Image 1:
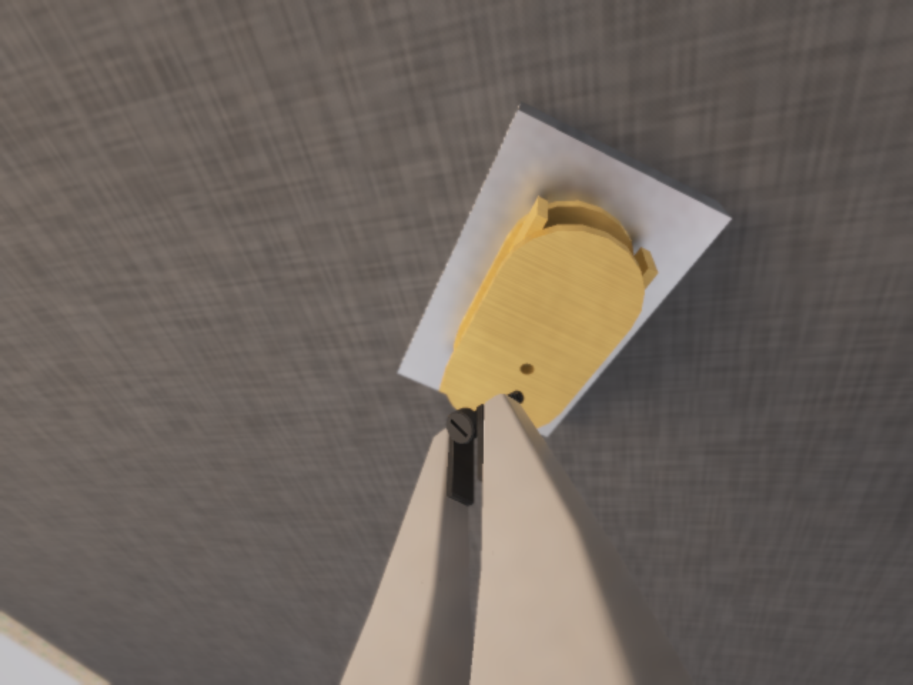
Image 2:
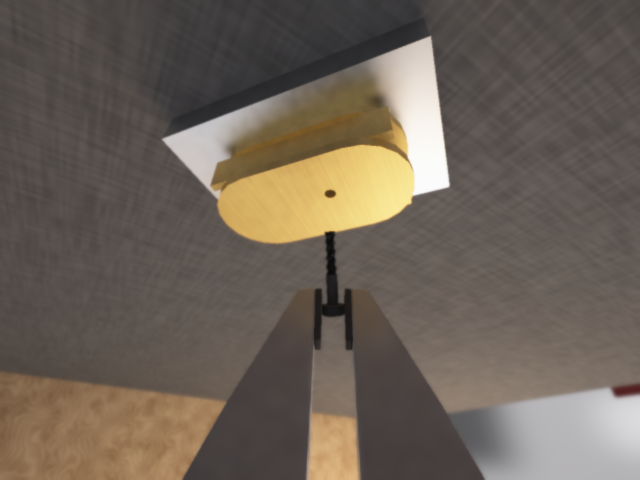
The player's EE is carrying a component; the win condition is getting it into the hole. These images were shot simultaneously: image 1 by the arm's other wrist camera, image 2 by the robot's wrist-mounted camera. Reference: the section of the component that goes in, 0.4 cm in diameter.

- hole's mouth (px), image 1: (526, 369)
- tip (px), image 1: (518, 397)
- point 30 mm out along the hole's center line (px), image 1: (521, 445)
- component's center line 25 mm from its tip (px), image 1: (466, 424)
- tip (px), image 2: (329, 231)
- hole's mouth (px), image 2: (330, 193)
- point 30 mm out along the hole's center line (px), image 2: (329, 265)
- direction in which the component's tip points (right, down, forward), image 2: [-0.04, -1.00, 0.03]
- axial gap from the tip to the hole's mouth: 14.8 mm
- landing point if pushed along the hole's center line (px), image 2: (330, 199)
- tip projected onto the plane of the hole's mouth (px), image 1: (521, 363)
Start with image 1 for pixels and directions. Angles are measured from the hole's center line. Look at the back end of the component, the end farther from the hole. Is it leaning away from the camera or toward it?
Toward it
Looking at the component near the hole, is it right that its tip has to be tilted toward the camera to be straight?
Yes
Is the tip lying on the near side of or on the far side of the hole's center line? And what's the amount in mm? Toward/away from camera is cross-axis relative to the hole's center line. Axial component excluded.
near side, 2.0 mm
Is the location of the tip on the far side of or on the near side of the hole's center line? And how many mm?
near side, 2.0 mm
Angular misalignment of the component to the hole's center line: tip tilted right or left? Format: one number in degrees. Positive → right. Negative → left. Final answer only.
26
